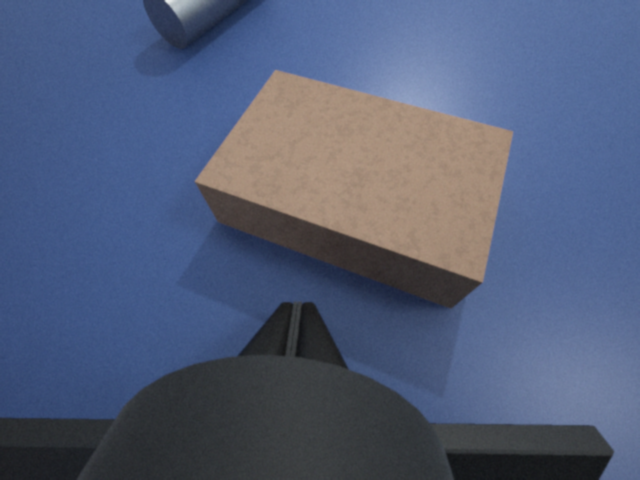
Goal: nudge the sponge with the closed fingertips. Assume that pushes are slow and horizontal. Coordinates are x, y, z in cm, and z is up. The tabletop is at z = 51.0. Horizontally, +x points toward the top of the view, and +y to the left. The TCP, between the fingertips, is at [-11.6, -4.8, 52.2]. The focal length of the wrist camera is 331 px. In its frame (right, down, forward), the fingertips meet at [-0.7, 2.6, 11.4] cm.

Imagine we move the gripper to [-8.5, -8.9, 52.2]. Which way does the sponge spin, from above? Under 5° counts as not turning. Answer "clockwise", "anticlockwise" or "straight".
anticlockwise

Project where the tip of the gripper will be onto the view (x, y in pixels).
[408, 234]
